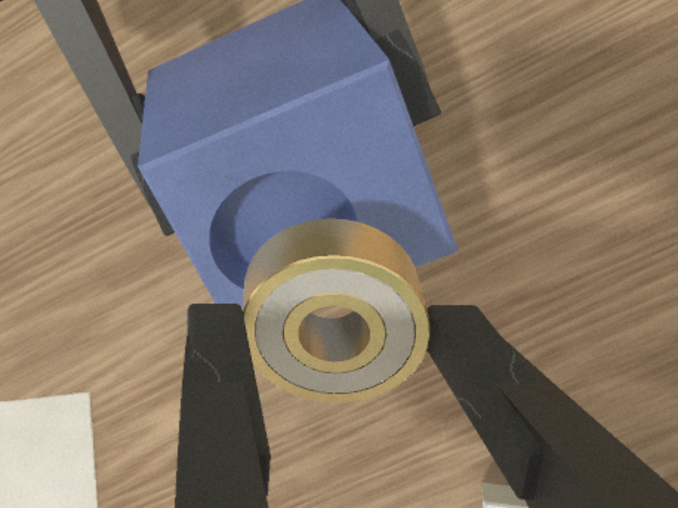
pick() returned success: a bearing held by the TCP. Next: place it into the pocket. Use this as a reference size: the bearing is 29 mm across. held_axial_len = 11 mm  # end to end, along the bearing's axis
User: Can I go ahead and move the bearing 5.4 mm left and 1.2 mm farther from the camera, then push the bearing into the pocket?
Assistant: Not yet. Tilt the bearing's back end 8° right and 2° farther from the camera, pivoting on its leading end. Then make that move, and guide it straight in.
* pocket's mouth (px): (283, 236)
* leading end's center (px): (330, 292)
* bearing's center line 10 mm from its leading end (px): (333, 332)
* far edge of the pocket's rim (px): (300, 294)
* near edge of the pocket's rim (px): (265, 174)
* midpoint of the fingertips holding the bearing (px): (332, 323)
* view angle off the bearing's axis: 37°
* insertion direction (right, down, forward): [-0.01, -0.43, 0.90]
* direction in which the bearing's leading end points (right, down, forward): [0.13, -0.43, 0.89]
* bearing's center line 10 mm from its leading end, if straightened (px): (342, 332)
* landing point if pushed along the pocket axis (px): (309, 225)
